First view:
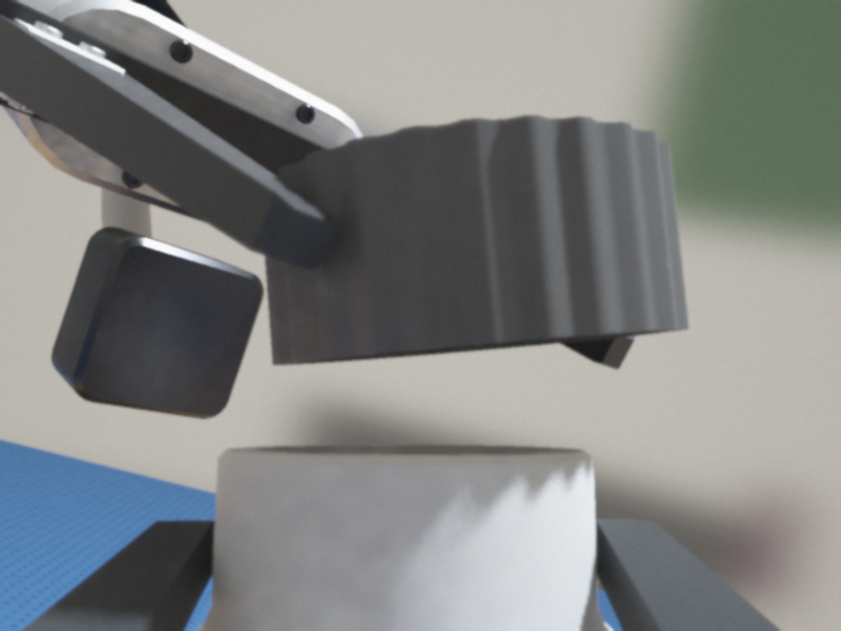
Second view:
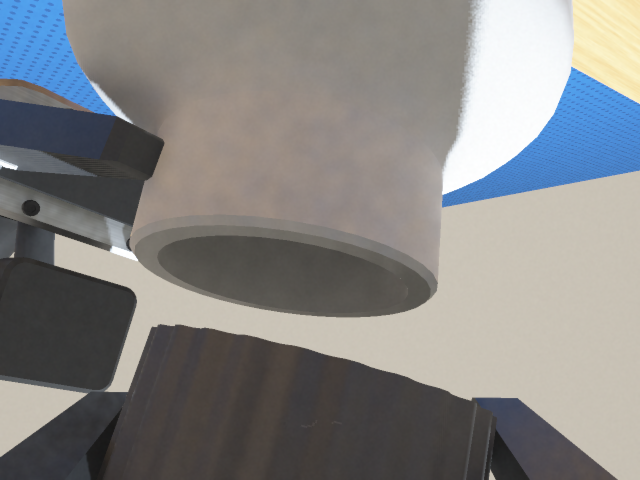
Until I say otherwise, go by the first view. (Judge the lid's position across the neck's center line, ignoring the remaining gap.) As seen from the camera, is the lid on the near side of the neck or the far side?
far
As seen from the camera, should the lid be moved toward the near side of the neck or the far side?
near
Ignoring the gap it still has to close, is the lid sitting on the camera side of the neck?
No
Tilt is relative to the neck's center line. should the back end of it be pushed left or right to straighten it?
right
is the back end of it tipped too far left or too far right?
left
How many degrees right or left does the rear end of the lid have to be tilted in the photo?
5° right.
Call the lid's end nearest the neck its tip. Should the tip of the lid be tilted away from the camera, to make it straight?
No
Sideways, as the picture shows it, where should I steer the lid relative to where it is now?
Further left
